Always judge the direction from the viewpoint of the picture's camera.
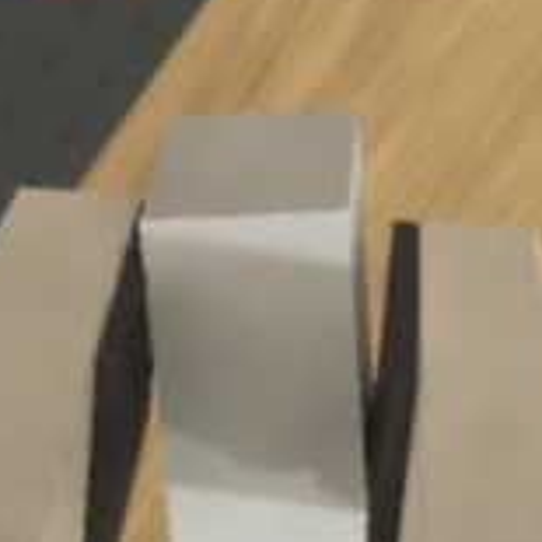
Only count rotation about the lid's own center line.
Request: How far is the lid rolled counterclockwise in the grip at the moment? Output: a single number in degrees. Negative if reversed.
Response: +9
